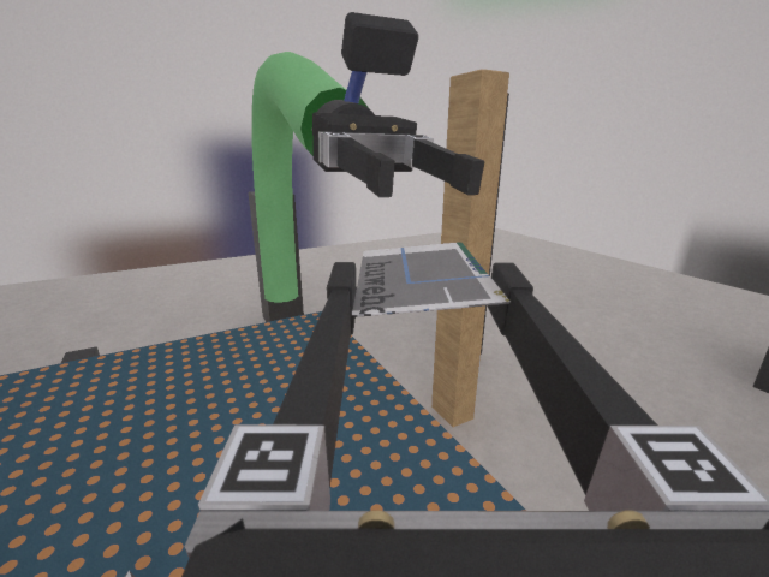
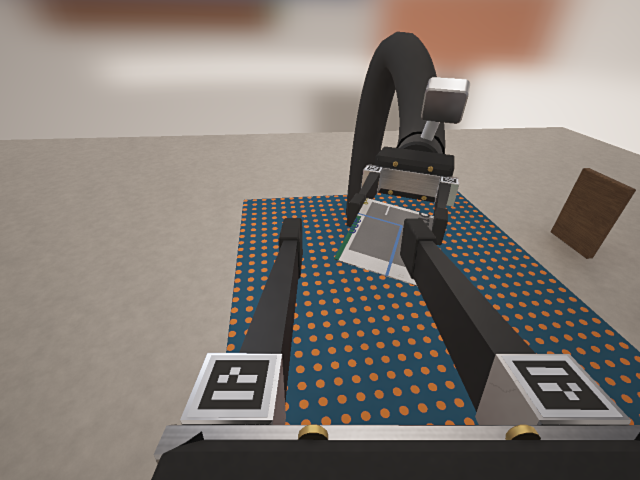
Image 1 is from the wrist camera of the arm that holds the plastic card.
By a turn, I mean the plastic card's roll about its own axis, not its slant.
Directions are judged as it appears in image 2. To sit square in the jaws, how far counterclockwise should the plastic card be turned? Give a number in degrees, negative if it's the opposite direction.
+5.6
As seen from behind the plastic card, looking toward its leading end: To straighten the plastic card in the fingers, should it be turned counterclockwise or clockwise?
Clockwise
